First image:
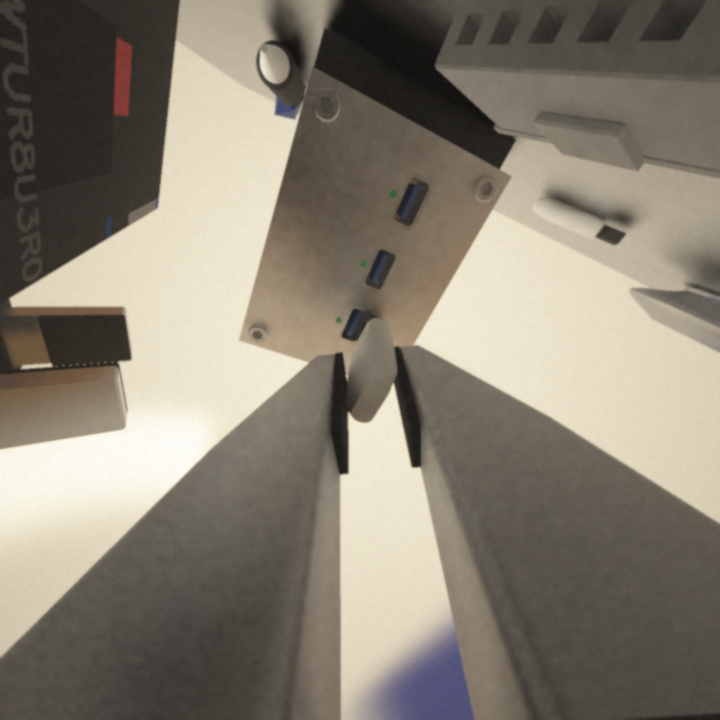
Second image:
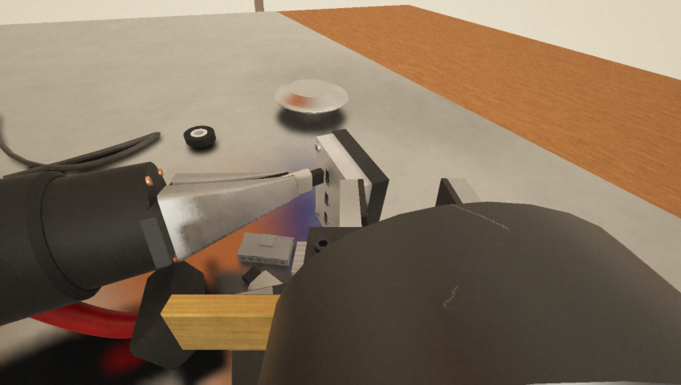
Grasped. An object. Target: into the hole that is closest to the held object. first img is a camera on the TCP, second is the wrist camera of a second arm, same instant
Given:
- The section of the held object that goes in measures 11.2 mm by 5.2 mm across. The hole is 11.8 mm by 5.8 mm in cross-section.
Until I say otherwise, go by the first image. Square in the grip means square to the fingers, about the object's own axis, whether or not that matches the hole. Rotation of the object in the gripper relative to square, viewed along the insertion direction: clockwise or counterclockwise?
Clockwise
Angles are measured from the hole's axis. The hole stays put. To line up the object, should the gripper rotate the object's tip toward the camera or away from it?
Rotate the tip 4° toward the camera.
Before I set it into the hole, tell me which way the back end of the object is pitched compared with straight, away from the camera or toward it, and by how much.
Toward the camera by 4°
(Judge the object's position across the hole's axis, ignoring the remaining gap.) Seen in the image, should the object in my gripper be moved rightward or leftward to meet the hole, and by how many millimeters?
Leftward, 5 mm
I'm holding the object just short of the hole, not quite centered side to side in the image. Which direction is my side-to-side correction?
Leftward.
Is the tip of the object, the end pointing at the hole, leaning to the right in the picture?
Yes
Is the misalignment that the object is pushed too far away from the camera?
Yes
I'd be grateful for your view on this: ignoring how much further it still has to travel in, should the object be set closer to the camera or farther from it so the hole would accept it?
closer
